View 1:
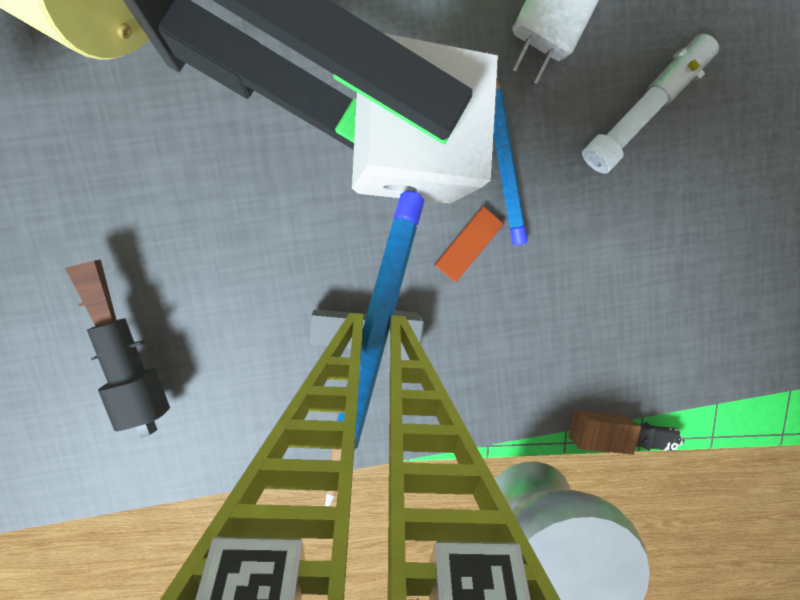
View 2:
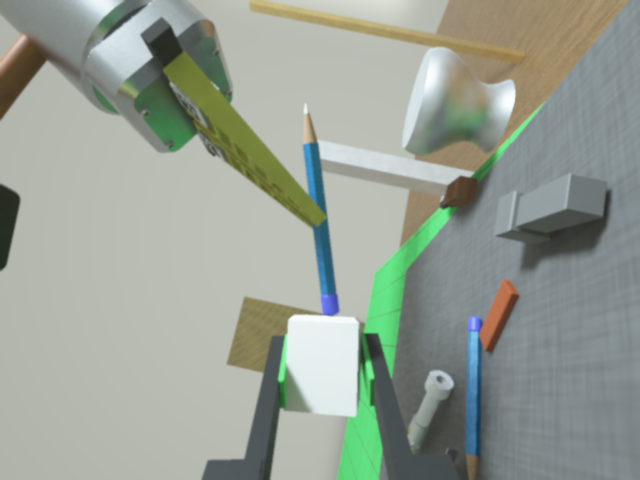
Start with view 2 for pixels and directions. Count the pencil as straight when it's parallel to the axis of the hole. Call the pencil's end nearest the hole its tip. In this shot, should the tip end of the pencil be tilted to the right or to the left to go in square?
It should be tilted to the left.

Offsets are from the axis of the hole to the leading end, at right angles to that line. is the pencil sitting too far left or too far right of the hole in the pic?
too far right

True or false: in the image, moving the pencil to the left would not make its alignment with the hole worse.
True

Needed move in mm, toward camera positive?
4.9 mm

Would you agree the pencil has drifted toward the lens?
No

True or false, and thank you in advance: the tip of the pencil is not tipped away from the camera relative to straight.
False

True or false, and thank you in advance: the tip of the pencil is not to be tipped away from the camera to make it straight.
True
